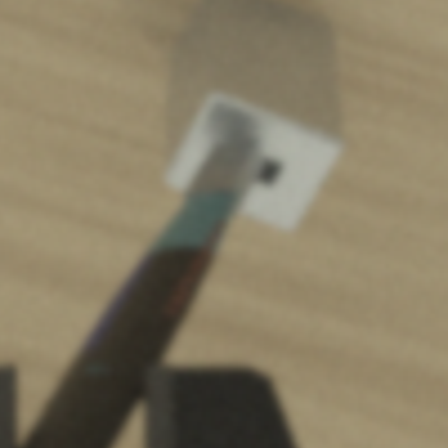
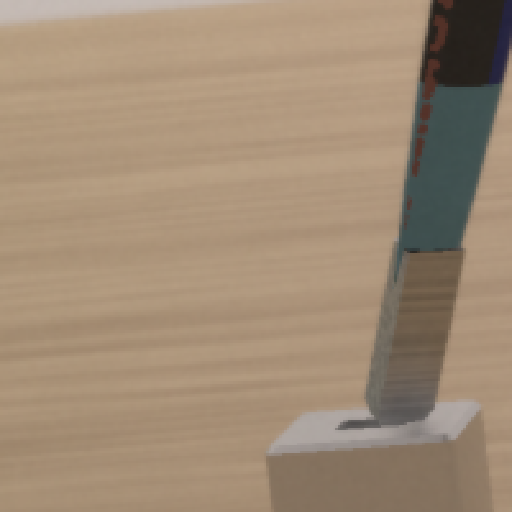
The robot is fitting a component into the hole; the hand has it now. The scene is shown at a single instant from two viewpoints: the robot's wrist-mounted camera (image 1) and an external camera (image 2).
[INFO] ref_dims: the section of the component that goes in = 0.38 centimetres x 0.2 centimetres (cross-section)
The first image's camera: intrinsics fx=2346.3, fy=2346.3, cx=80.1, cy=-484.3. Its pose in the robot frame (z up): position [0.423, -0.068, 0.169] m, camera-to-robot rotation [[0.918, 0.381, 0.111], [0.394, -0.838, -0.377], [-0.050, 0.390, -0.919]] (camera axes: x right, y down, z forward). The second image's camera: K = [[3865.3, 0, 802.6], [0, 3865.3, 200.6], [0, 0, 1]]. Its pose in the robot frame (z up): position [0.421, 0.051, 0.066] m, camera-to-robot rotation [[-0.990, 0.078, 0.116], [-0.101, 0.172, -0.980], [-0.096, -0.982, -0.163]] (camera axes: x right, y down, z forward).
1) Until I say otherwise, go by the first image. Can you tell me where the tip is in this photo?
[241, 149]
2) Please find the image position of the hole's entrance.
[253, 166]
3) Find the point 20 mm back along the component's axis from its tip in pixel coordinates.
[184, 246]
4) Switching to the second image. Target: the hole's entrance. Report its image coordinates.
[374, 422]
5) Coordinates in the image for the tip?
[396, 416]
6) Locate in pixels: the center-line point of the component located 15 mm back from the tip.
[439, 194]
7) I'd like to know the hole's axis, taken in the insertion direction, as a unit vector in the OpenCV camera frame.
[0.10, 0.98, 0.16]
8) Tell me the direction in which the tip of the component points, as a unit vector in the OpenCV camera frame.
[-0.21, 0.91, 0.37]
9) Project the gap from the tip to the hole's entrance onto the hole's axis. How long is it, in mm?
0.6 mm
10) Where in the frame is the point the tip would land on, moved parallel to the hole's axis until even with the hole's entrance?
[397, 426]
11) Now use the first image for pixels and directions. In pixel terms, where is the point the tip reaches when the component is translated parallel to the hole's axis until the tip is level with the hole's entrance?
[241, 144]
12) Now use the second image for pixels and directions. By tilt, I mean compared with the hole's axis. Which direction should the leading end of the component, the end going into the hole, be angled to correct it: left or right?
right
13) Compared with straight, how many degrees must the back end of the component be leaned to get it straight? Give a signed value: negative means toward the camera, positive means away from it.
+15°
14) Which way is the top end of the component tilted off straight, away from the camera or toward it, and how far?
Toward the camera, 15 degrees
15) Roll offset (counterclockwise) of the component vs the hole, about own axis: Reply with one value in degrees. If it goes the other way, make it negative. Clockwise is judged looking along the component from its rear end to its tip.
39
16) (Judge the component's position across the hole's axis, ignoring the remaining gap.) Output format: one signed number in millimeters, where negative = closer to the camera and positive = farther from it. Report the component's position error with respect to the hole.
-1.9
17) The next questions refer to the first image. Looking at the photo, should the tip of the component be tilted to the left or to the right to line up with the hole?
To the left.
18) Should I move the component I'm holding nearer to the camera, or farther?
I should move it farther.
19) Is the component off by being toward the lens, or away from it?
Toward the lens, 2.2 mm.
